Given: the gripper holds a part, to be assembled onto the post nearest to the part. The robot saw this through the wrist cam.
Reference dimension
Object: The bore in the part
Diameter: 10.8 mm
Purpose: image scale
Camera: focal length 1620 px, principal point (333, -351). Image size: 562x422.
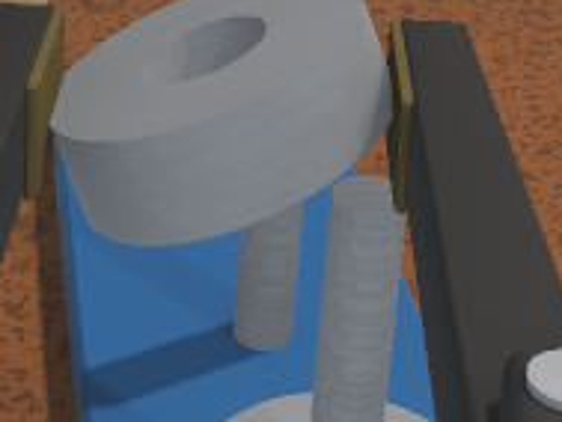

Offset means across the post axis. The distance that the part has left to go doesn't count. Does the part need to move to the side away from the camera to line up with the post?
Yes
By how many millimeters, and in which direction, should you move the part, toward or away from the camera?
6 mm away from the camera
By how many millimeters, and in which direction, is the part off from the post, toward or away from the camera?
6 mm toward the camera
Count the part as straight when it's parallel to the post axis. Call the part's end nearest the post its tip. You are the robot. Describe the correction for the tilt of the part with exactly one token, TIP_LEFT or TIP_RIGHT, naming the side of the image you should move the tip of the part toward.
TIP_LEFT
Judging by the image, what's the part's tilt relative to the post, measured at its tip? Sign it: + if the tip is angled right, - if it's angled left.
24°
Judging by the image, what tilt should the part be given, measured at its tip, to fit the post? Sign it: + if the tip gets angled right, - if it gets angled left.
-24°
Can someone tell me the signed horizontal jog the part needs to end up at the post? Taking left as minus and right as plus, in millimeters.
+11 mm
